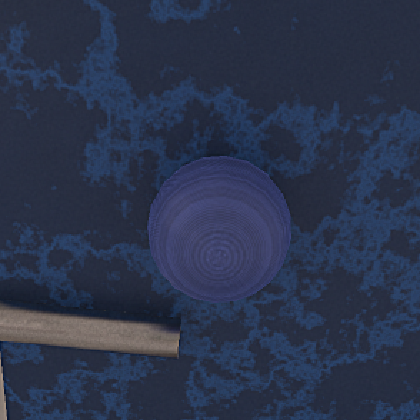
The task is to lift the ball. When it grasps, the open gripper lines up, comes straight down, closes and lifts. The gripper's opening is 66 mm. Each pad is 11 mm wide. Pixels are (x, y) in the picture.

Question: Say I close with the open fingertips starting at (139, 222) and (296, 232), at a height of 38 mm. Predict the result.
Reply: It's held firmly, and lifts cleanly.
